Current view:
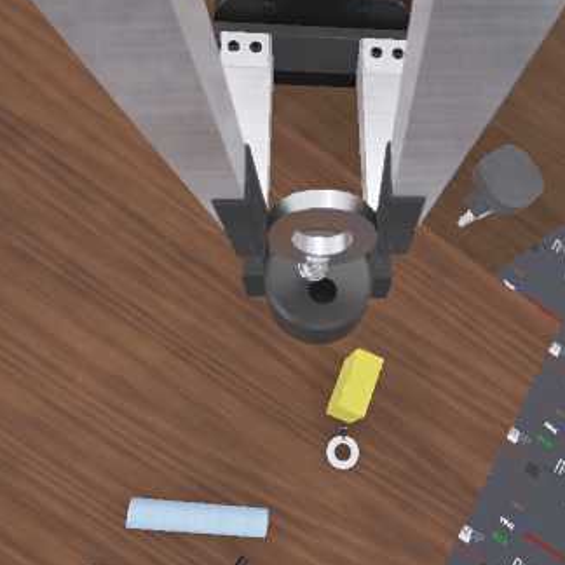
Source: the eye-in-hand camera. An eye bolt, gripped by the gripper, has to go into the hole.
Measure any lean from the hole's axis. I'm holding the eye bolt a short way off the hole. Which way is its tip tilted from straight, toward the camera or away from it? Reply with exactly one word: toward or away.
toward
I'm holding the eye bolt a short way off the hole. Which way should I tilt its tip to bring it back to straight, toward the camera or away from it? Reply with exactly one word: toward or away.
away
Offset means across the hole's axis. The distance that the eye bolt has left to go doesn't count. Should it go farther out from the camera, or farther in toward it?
Farther in toward the camera, 4 mm.
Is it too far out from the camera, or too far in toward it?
Too far out from the camera, 4 mm.
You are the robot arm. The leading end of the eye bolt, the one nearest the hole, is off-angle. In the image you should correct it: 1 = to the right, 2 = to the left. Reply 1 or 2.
1
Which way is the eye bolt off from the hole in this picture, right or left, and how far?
Left, 4 mm
